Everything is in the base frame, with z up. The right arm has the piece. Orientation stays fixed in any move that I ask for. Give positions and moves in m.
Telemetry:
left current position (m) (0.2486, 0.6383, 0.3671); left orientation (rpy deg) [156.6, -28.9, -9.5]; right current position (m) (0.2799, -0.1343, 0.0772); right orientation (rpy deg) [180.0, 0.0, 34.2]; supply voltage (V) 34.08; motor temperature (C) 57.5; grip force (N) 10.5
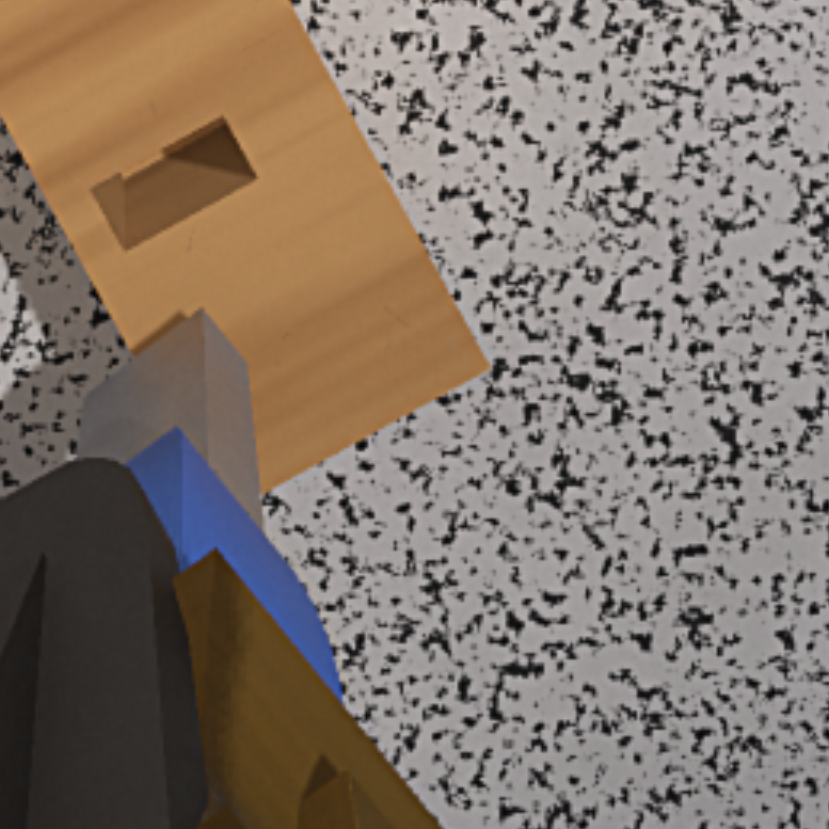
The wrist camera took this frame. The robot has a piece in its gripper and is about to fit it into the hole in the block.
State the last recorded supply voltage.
34.08 V
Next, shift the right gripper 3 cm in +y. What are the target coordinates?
(0.2799, -0.1043, 0.0772)
